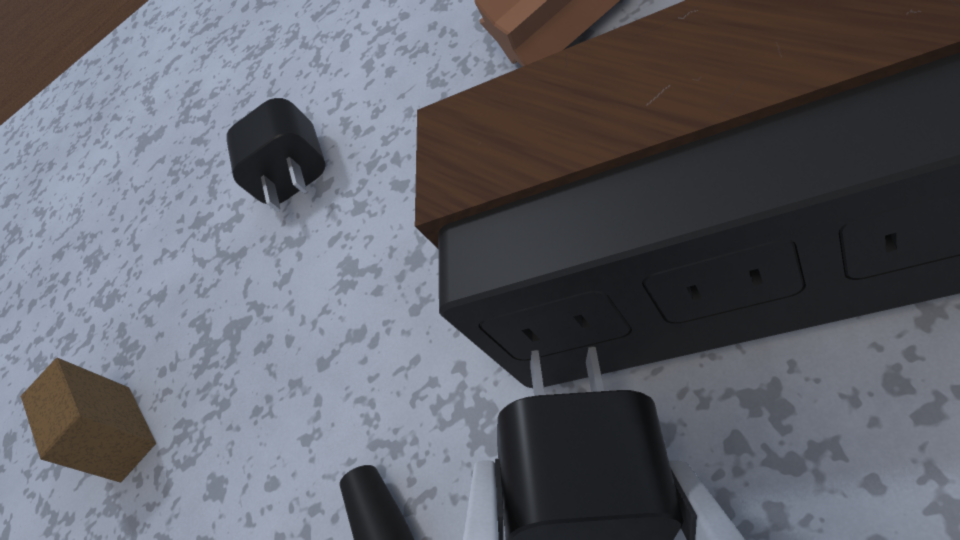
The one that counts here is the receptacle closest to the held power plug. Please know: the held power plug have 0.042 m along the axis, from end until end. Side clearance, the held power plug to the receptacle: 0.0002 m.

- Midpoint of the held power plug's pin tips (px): (562, 355)
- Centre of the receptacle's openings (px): (556, 328)
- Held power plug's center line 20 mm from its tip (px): (575, 437)
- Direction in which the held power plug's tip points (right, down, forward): [-0.07, -0.78, 0.62]
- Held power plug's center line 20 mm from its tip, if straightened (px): (571, 441)
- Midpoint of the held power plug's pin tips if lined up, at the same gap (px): (558, 354)
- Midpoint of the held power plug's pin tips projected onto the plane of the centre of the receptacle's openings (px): (559, 329)
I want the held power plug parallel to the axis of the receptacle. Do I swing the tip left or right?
Right
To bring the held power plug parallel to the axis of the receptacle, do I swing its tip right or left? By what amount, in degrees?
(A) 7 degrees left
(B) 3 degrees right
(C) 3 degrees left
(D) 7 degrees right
B
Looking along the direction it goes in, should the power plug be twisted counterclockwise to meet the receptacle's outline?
Yes.
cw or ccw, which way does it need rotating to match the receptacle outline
ccw
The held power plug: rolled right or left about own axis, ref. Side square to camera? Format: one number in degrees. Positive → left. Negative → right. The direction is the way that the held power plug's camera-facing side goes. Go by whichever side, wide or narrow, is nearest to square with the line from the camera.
-10
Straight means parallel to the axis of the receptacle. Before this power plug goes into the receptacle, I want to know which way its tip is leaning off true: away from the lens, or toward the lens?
Away from the lens
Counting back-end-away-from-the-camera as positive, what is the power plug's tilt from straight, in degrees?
-5 degrees
